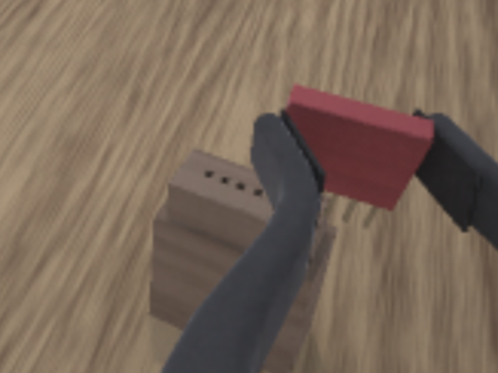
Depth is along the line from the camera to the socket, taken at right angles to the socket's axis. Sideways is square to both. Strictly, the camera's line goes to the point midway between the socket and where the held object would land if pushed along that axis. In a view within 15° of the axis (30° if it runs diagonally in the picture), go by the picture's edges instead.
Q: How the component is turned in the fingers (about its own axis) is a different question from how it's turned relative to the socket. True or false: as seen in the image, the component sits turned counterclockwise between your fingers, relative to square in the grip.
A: False
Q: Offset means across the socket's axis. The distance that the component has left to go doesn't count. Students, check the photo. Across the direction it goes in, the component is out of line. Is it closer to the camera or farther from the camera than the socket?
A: Closer
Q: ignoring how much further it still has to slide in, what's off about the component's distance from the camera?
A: it's too close
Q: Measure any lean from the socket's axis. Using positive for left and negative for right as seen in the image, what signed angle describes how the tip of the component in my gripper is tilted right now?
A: 5.7°
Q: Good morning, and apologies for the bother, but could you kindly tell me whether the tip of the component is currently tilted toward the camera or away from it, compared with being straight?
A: Away
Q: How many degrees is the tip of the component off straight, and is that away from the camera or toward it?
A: 7.1°, away from the camera
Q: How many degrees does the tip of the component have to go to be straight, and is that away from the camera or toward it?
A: 7.1°, toward the camera
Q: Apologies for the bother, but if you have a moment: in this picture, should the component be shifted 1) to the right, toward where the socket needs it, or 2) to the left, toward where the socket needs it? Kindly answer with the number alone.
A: 2
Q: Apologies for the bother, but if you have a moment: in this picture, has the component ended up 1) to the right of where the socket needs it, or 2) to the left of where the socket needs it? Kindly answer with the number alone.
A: 1
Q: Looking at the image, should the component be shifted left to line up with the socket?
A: Yes
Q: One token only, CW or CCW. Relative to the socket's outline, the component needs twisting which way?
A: CW
